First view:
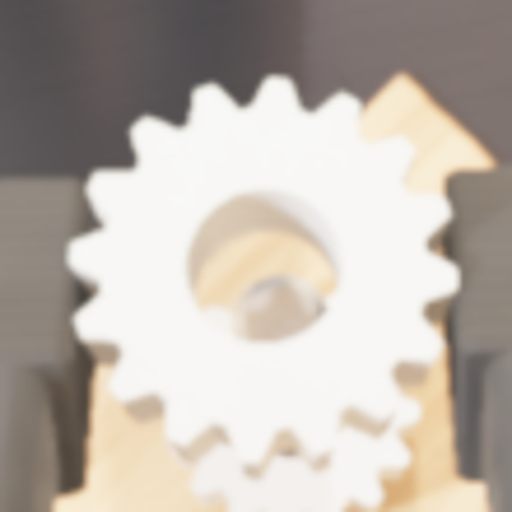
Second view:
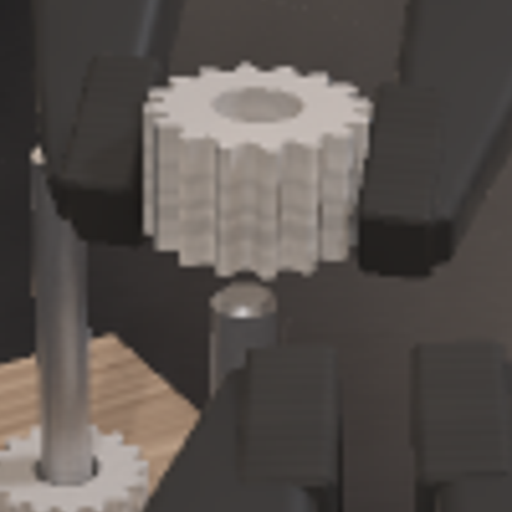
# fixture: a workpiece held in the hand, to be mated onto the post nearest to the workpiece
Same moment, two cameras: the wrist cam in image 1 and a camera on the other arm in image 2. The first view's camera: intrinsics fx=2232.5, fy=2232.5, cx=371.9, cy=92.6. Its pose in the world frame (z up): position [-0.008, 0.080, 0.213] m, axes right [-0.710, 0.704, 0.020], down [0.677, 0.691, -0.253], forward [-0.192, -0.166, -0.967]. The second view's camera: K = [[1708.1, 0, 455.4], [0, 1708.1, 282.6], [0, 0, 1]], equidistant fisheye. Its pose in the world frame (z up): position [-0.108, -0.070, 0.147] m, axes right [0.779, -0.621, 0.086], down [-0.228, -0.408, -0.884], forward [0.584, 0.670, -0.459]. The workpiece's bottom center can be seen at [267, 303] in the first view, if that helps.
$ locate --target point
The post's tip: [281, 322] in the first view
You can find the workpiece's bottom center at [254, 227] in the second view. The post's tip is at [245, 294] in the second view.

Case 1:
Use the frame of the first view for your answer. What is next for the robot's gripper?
It's lined up and straight, so push it straight on.
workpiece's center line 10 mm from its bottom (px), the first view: [265, 276]
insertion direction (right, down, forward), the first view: [-0.02, 0.25, 0.97]
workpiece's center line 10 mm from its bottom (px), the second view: [256, 136]
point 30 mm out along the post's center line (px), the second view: [255, 21]
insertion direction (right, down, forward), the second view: [-0.09, 0.88, 0.46]
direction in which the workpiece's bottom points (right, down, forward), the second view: [-0.08, 0.88, 0.46]
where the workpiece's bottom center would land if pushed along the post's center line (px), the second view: [251, 295]
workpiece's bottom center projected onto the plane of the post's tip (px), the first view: [270, 322]
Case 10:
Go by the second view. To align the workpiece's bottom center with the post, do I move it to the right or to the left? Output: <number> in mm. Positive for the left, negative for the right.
+1
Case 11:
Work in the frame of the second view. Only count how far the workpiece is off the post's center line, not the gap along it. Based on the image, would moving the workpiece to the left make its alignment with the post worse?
No
